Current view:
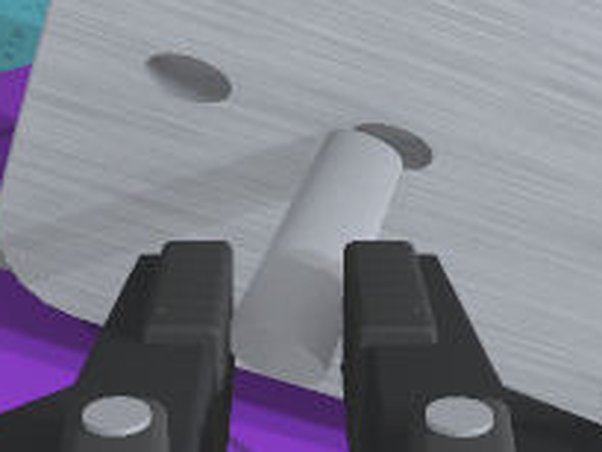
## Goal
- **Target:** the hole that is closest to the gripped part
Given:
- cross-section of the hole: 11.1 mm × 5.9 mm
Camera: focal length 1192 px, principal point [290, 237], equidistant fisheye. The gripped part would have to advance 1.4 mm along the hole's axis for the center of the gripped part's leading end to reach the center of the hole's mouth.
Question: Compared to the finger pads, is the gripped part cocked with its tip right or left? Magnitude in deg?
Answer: Right, 14 degrees

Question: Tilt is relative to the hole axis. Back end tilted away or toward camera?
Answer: toward

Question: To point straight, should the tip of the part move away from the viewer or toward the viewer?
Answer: toward

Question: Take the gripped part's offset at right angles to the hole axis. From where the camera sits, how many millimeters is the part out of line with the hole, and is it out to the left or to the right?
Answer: 3.3 mm, to the left

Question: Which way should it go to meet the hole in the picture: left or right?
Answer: Right

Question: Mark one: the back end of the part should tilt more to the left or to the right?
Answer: right

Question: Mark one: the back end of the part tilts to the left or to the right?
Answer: left

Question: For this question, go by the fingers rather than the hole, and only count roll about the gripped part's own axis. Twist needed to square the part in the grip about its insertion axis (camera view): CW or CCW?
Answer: CCW

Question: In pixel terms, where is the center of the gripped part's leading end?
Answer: [364, 152]

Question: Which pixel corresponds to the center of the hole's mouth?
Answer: [390, 147]

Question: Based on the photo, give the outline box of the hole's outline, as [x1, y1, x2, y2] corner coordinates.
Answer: [348, 123, 432, 170]

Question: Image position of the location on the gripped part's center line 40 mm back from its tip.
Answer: [285, 329]

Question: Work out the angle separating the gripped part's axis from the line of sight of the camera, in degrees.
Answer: 27 degrees

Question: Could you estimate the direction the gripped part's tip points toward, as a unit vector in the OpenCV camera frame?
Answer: [0.24, -0.48, 0.85]

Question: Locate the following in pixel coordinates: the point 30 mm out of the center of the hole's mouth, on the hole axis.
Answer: [396, 291]

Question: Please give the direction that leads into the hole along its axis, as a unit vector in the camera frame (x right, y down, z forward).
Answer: [0.05, -0.56, 0.83]
